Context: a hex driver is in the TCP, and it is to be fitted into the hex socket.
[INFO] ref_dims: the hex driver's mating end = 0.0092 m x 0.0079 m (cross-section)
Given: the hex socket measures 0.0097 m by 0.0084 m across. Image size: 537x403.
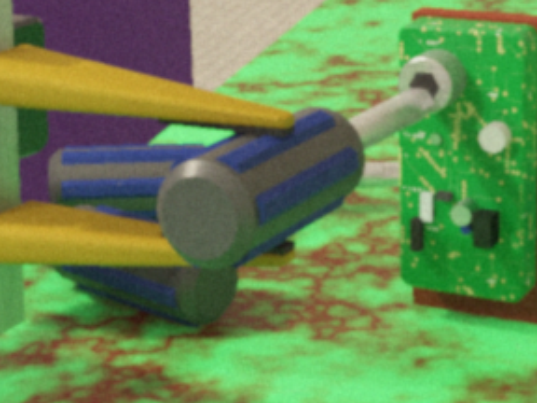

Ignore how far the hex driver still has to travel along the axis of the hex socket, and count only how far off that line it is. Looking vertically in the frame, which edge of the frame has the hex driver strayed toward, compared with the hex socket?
The bottom edge

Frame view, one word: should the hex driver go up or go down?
up

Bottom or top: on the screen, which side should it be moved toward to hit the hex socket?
top

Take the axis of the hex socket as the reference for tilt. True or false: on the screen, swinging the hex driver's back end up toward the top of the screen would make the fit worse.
True

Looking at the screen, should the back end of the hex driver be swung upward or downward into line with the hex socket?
downward

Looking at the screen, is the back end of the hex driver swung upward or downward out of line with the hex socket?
upward

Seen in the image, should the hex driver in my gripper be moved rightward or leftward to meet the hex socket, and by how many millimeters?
Rightward, 1 mm

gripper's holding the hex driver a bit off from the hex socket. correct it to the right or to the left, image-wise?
to the right

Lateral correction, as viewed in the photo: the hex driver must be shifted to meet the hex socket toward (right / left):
Right
